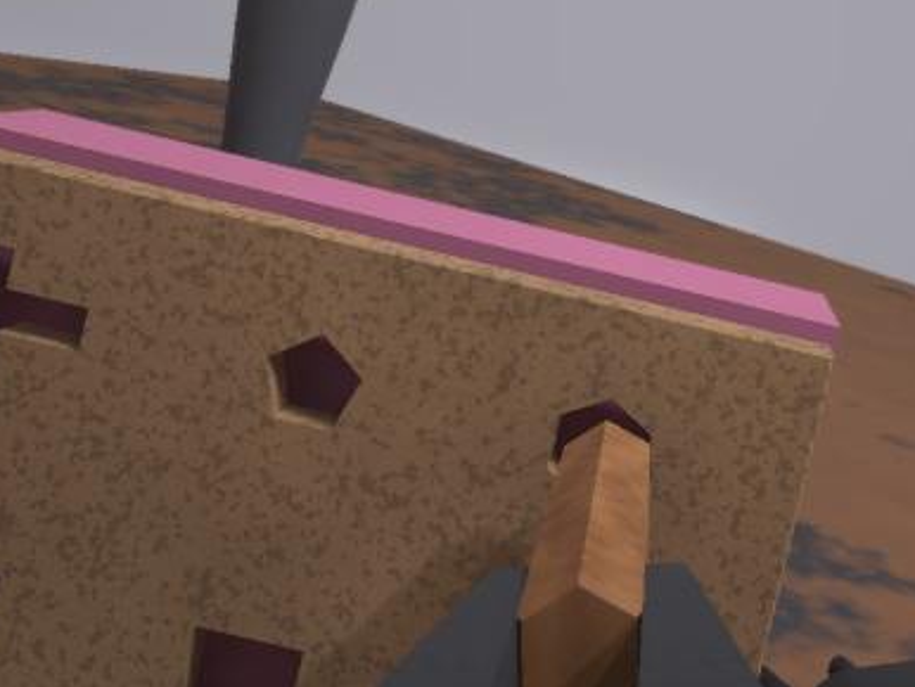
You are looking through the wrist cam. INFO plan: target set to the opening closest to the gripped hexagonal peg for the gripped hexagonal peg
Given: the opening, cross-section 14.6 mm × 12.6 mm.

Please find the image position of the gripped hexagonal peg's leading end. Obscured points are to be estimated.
[607, 468]

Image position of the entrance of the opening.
[599, 452]

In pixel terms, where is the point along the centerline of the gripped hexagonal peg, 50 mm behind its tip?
[582, 634]

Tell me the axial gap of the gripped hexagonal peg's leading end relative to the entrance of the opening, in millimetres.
5.8 mm

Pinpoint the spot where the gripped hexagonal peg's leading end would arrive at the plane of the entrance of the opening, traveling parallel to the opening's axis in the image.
[610, 454]

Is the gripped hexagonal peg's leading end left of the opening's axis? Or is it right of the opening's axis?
Right

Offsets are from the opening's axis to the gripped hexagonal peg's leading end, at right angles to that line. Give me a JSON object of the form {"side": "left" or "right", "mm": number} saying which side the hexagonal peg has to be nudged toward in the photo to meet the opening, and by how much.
{"side": "left", "mm": 1.4}

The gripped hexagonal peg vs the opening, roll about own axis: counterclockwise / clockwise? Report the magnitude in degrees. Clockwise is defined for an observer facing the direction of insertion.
Counterclockwise, 15 deg

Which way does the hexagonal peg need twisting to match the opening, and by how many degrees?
Clockwise, 15°

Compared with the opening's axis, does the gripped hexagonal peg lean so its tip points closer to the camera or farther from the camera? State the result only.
Farther

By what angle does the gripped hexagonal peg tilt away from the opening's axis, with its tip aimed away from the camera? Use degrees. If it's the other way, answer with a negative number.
2

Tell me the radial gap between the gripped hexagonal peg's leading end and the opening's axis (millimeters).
1.4 mm
